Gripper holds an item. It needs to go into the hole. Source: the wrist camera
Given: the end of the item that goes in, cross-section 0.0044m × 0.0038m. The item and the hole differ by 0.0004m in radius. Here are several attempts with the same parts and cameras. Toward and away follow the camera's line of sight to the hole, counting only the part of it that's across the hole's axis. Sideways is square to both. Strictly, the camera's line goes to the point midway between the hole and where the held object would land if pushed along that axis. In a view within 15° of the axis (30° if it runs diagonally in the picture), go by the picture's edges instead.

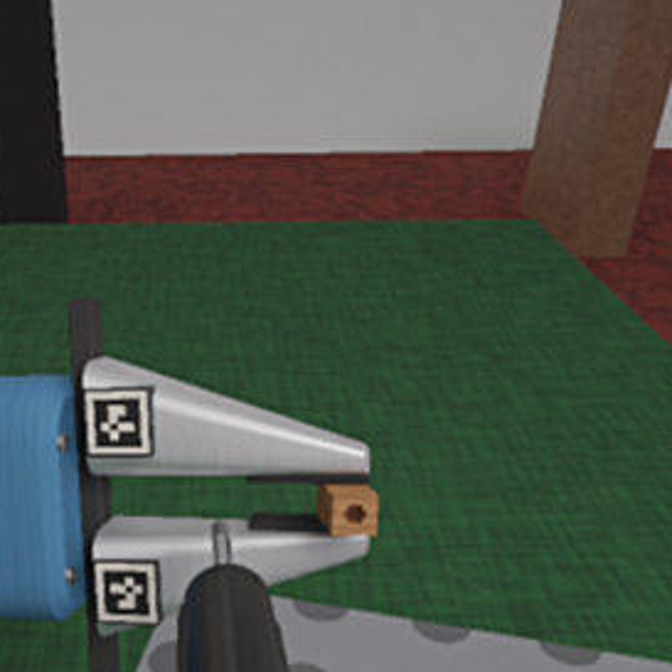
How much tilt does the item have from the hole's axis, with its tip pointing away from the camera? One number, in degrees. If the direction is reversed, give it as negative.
-4
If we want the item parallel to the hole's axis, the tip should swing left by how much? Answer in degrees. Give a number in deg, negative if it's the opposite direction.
4
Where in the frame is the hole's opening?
(354, 515)
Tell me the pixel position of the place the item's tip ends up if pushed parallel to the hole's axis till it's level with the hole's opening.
(219, 526)
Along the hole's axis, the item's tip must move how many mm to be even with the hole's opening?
1.3 mm

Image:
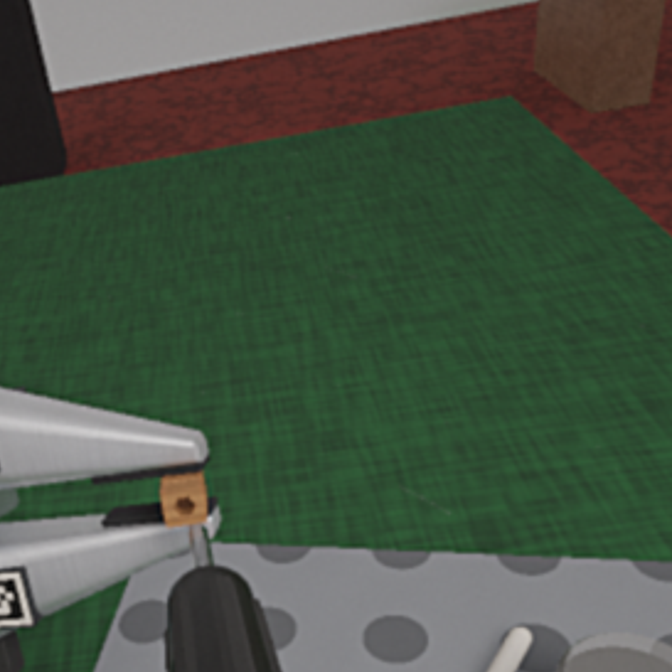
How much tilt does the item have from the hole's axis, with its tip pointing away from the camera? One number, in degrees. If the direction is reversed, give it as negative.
0
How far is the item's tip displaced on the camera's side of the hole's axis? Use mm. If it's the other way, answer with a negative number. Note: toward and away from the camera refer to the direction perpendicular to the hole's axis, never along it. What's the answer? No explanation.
-2.0
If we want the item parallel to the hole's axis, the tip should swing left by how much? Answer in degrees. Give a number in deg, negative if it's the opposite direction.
-3
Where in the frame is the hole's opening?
(184, 507)
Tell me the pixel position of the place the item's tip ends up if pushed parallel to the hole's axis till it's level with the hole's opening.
(197, 514)
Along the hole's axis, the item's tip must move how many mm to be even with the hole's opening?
11.5 mm
